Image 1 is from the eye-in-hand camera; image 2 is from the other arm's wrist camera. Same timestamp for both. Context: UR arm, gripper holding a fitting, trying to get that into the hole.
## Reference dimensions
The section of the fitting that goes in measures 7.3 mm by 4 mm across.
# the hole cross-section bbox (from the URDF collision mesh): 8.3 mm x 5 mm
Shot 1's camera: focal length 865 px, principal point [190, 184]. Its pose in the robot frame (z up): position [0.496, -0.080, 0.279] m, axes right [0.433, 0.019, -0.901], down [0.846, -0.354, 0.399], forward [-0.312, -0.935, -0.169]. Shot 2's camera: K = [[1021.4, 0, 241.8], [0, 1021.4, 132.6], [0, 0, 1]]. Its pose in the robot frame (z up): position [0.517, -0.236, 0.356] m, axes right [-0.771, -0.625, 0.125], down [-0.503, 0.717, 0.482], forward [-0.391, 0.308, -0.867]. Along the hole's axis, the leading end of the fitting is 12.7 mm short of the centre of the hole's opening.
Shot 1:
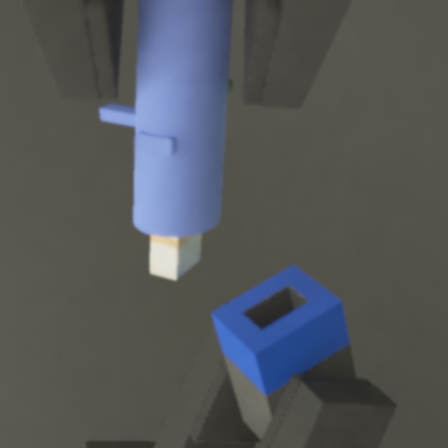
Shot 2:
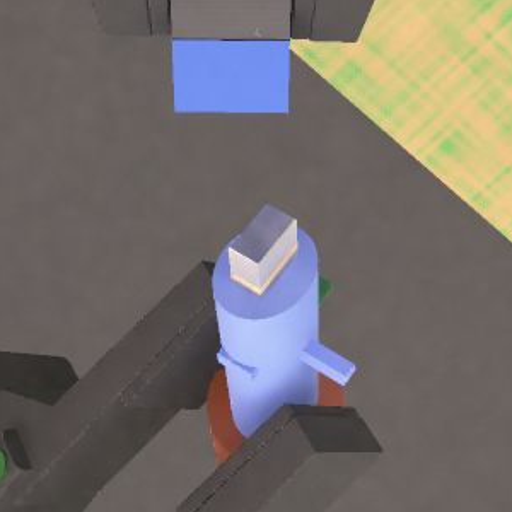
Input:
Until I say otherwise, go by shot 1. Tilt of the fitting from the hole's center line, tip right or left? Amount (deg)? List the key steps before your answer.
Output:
Tip at [175, 267]
30 mm back along its center line: [184, 51]
If it were straight, that would be at [114, 74]
The difference has a component of 72.2 px right
At about 8.14 px/mm, that's 72.2 / 8.14 = 8.9 mm
Its rear end leans asin(8.9 / 30) = 17° that way, so its tip points left
Final answer: 17 degrees left
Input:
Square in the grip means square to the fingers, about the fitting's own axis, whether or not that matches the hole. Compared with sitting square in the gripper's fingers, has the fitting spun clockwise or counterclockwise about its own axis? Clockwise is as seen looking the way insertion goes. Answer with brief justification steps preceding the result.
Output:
Across its tip, its midline runs from [162, 263] to [188, 270]
Square in the fingers, that would run from [161, 266] to [189, 267]
So it's rolled about 27° clockwise
Final answer: clockwise
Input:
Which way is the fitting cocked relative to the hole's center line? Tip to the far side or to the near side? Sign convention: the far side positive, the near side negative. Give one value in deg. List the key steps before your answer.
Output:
If it were straight, the fitting would be seen about 54° from end-on
It's seen about 64° from end-on
Its rear end leans 64 - 54 = 10° to the far side, so its tip points to the near side
Final answer: -10
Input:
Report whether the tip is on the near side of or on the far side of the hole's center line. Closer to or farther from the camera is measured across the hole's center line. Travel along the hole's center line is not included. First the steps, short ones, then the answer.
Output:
Shot 1: tip at [175, 267], hole at [275, 307]
Shot 2: tip at [262, 233], hole at [234, 78]
Let g be the gap along the axis, d the offset away from shot 1's camera, and s the offset to the right in shot 1
s ≈ -12.1 mm
In shot 1 it looks 8.4 mm out along the axis: 0.76 g + 0.65 d + 0.04 s = 8.4
In shot 2 it looks 3.0 mm across the axis (right is positive): 0.94 d - 0.34 s = 3.0
Solving: g = 12.7 mm, d = -1.2 mm
Final answer: near side
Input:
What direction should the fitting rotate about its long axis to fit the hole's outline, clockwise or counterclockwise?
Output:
clockwise
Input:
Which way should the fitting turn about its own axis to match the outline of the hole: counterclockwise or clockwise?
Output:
clockwise
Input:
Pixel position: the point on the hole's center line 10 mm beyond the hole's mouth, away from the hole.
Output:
[262, 254]
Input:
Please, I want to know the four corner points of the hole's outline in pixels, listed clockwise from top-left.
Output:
[242, 312], [288, 285], [308, 301], [261, 329]
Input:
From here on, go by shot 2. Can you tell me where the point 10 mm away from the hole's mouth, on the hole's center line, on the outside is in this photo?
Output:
[234, 154]
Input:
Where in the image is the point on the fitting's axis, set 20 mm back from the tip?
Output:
[269, 324]
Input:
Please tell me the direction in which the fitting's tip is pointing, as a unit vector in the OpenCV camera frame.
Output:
[-0.06, -0.64, -0.77]
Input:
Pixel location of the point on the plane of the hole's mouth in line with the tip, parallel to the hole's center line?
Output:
[263, 132]
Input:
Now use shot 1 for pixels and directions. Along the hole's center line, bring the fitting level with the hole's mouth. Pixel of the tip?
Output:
[196, 334]
